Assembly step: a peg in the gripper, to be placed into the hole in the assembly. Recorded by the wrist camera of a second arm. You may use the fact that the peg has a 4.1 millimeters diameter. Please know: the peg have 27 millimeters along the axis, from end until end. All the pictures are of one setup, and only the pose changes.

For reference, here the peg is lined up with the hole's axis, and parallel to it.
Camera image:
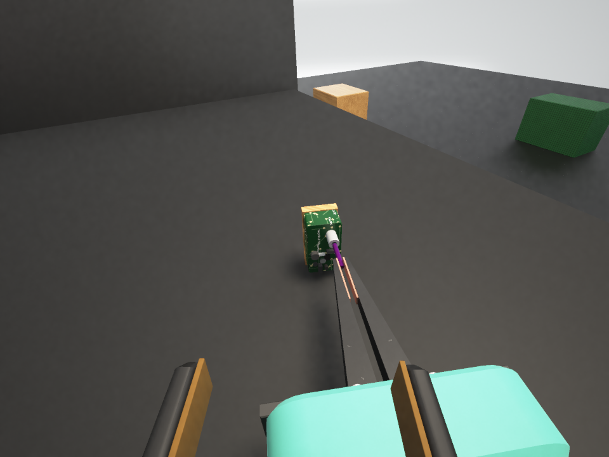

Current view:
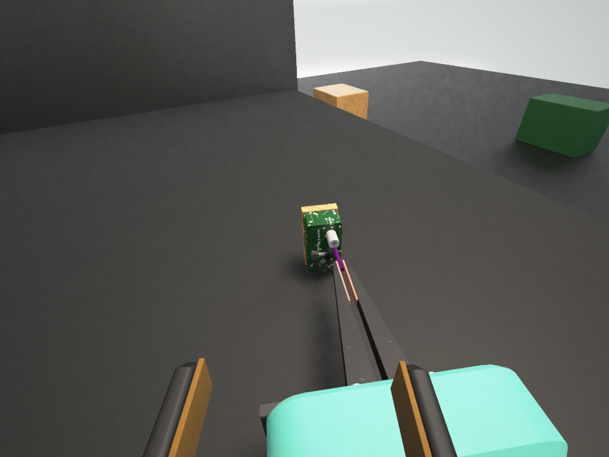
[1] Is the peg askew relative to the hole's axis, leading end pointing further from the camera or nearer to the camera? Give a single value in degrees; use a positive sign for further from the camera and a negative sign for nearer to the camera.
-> 3

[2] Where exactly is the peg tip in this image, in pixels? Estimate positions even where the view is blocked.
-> [334, 248]

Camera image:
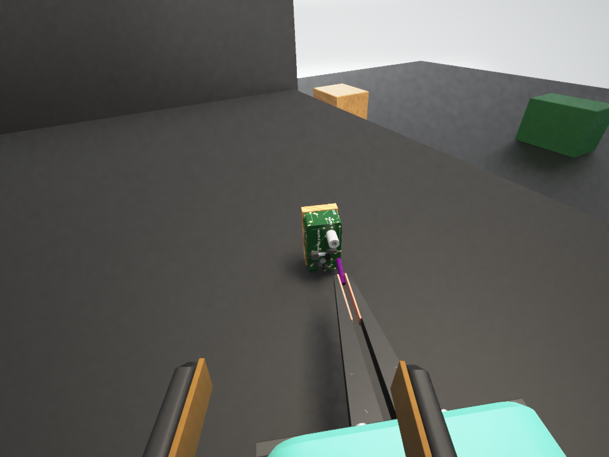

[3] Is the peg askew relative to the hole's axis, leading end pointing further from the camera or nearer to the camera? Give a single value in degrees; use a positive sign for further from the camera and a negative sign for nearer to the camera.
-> 3

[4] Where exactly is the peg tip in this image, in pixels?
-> [338, 259]

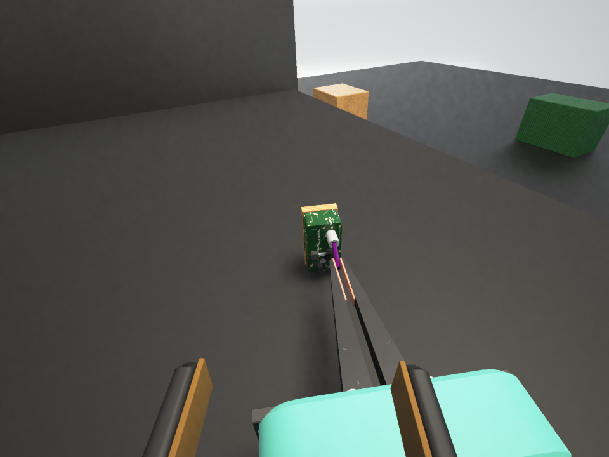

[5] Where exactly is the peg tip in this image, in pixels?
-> [334, 244]

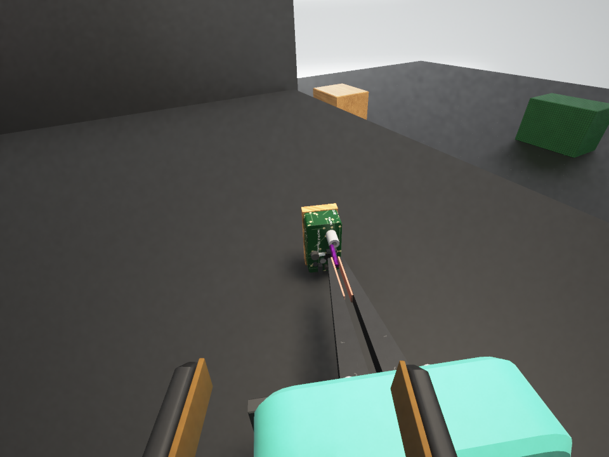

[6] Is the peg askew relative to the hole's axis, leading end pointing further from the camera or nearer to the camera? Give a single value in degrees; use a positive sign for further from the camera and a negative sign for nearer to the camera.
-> 7

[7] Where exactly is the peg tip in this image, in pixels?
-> [331, 246]

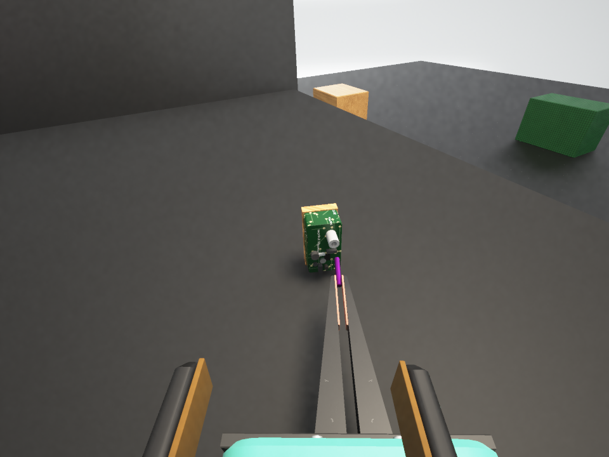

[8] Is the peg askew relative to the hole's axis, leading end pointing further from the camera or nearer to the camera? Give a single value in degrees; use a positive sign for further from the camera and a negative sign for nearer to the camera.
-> -2

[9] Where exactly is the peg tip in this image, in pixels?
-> [336, 258]

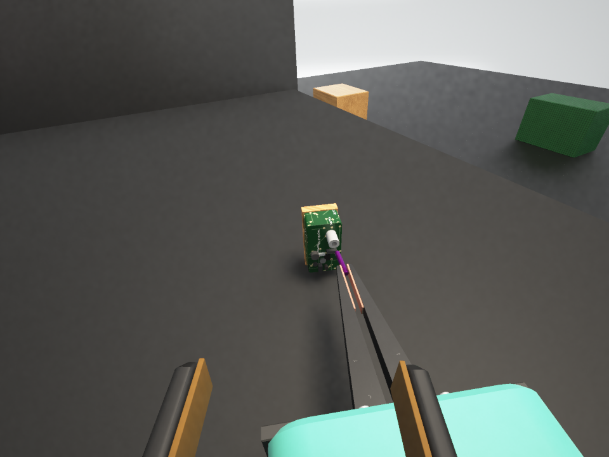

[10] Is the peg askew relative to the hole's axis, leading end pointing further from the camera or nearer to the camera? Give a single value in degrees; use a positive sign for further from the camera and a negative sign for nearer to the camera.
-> 4

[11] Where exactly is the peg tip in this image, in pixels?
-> [337, 252]

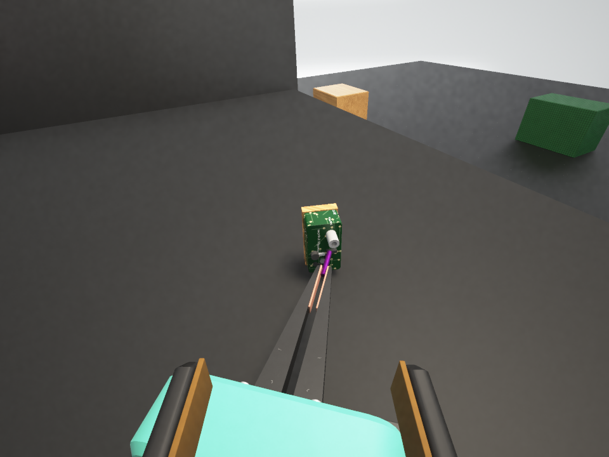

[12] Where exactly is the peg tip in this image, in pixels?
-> [329, 252]
